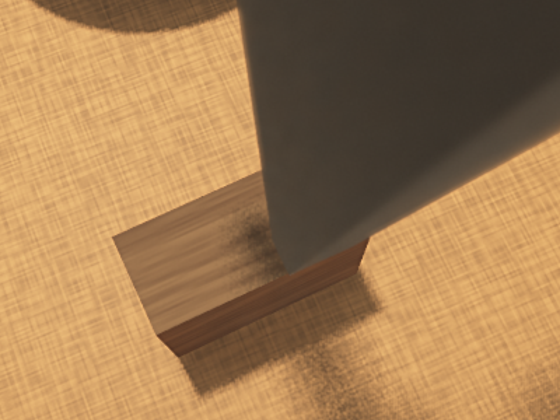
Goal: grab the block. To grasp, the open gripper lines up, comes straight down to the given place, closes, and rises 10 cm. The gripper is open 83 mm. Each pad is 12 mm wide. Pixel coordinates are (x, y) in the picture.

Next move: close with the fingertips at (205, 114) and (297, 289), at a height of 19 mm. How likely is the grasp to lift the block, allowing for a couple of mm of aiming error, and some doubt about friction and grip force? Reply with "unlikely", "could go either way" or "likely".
could go either way
